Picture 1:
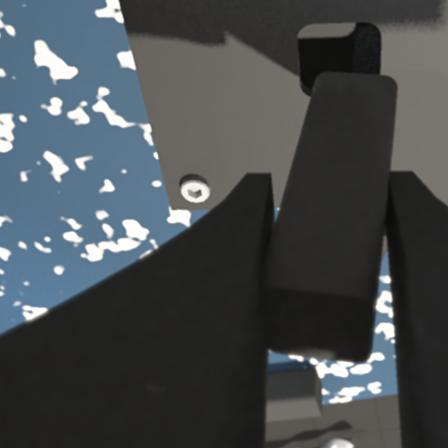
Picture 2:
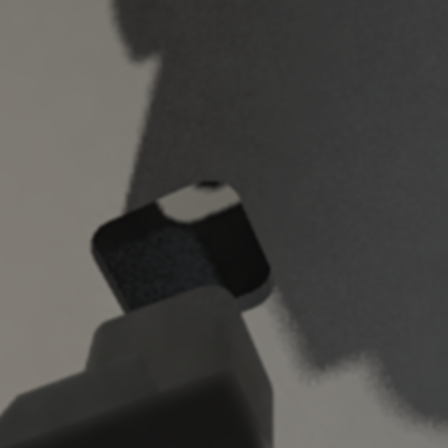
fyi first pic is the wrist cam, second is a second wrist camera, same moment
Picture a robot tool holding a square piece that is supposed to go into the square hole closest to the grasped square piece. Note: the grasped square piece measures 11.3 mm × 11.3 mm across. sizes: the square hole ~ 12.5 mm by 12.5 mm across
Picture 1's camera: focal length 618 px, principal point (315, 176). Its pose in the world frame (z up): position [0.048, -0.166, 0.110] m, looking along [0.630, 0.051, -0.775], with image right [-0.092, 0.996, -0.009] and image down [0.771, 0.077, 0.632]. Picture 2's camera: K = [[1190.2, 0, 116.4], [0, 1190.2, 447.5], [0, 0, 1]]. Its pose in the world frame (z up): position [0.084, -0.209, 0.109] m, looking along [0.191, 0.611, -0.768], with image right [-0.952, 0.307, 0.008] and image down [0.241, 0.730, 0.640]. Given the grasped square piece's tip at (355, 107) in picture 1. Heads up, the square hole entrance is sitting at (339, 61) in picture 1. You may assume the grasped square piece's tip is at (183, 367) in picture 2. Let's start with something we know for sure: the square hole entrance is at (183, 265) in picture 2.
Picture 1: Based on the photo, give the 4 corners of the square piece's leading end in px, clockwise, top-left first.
(314, 70), (398, 75), (393, 142), (316, 136)

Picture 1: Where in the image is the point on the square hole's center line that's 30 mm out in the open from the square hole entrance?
(345, 191)

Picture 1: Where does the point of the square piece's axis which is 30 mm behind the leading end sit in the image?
(324, 277)

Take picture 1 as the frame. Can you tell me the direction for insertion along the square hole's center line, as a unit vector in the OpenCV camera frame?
[0.01, -0.63, 0.77]

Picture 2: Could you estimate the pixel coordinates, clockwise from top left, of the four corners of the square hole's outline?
(78, 233), (226, 170), (284, 296), (145, 351)

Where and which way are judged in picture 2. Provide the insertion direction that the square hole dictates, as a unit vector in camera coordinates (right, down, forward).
[-0.01, -0.64, 0.77]

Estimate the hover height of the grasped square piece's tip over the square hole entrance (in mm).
10.5 mm

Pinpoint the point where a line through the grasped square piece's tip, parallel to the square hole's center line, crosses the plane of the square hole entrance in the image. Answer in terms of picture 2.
(176, 291)

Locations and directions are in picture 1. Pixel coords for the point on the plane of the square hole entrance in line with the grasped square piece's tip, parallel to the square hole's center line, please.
(352, 70)

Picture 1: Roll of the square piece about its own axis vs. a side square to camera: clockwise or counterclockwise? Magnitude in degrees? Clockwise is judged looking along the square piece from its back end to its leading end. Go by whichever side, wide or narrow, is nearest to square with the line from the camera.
Counterclockwise, 8 deg

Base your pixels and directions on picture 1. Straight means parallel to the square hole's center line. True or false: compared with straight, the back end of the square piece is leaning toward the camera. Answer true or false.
false

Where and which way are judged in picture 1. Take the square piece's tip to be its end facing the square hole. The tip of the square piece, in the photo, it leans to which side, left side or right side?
right

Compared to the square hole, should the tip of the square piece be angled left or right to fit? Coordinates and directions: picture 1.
Left.

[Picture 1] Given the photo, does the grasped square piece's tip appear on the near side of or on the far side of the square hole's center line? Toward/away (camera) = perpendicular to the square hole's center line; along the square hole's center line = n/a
Far side

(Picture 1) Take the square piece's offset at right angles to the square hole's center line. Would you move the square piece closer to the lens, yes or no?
Yes

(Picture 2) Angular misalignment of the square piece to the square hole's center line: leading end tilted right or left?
Right

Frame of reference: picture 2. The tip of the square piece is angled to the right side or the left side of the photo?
It is angled to the right side.
